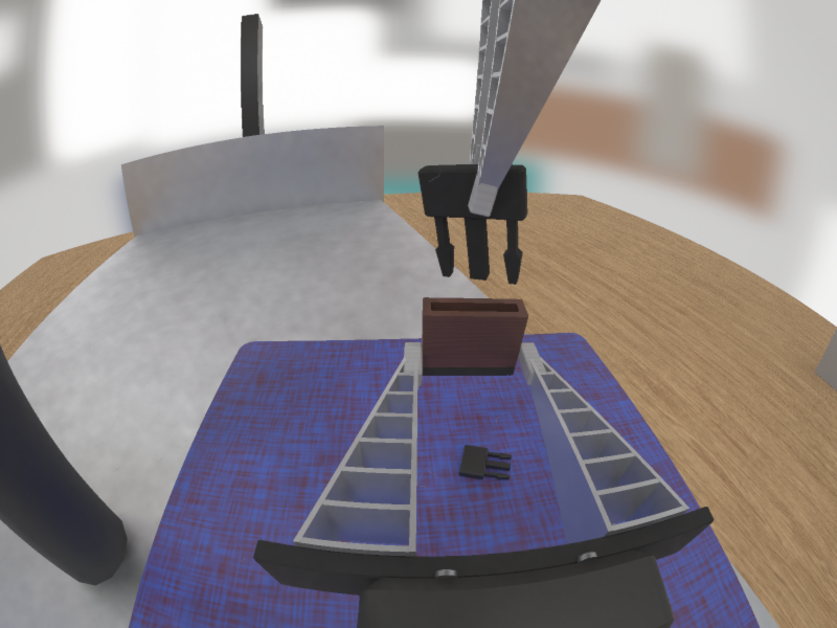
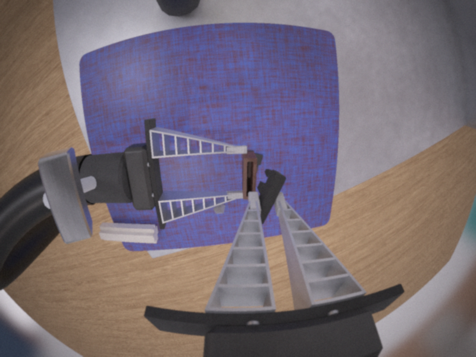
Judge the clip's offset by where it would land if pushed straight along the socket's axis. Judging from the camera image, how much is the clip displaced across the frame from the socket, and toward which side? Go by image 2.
9 mm toward the right
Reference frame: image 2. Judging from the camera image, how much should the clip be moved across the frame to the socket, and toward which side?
9 mm toward the left
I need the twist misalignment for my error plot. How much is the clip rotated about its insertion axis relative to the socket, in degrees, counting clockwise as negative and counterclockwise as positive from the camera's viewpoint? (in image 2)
-24°
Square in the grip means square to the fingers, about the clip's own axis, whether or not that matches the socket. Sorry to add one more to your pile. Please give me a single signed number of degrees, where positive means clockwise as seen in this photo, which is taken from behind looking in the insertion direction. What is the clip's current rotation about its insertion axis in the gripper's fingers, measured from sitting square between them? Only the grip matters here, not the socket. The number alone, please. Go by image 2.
24
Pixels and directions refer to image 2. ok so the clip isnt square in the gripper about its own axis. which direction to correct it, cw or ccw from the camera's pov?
ccw
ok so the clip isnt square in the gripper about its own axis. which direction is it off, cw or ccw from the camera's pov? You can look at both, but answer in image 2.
cw
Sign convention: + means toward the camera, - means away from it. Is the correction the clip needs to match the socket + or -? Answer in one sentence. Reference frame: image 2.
The correction is +.
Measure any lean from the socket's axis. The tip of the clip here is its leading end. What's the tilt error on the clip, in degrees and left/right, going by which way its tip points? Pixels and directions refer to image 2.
3° left
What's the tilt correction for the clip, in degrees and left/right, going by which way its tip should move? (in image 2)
3° right
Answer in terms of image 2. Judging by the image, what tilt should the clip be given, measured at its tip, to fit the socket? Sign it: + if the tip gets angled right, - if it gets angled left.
3°
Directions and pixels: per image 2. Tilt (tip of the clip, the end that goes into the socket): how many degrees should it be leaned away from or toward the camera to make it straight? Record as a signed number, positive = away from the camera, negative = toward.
-9°
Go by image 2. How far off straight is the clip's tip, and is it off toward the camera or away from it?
9°, away from the camera
